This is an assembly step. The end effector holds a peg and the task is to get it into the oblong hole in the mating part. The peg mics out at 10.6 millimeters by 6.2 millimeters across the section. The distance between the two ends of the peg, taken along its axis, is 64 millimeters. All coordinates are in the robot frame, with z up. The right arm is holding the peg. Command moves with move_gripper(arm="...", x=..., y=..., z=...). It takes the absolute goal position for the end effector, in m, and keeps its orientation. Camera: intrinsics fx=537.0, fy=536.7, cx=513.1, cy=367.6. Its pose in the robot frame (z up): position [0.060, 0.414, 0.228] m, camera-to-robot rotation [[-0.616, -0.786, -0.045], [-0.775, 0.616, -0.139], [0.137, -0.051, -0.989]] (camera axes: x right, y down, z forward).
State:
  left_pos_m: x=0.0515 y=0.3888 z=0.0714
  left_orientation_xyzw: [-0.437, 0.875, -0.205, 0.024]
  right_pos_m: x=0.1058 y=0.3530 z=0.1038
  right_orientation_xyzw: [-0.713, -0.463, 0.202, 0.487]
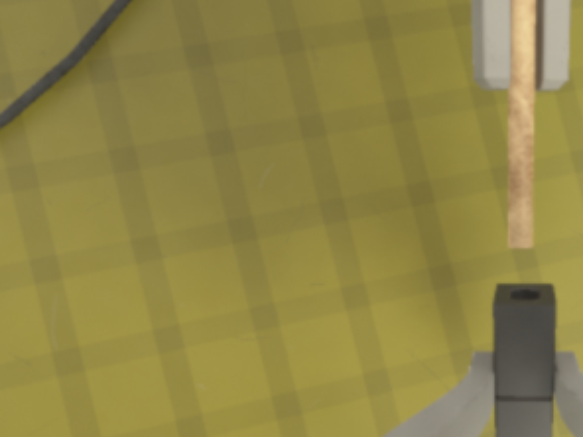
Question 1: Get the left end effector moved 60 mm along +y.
move_gripper(arm="left", x=0.0515, y=0.4488, z=0.0714)
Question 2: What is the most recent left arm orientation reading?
[-0.437, 0.875, -0.205, 0.024]
